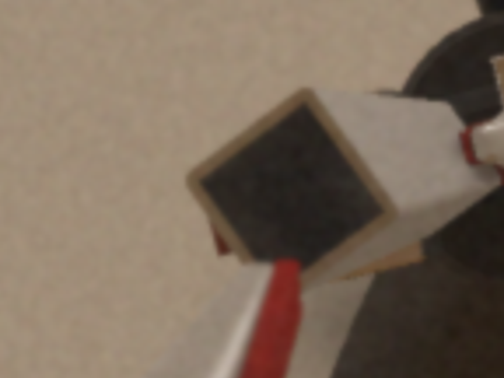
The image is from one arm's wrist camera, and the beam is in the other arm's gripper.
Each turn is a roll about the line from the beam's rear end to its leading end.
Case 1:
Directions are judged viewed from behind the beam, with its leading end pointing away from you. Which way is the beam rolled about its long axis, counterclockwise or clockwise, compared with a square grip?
clockwise
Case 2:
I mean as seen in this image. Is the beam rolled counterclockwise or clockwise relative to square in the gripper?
counterclockwise
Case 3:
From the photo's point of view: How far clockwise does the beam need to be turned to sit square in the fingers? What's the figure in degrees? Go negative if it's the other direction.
+22
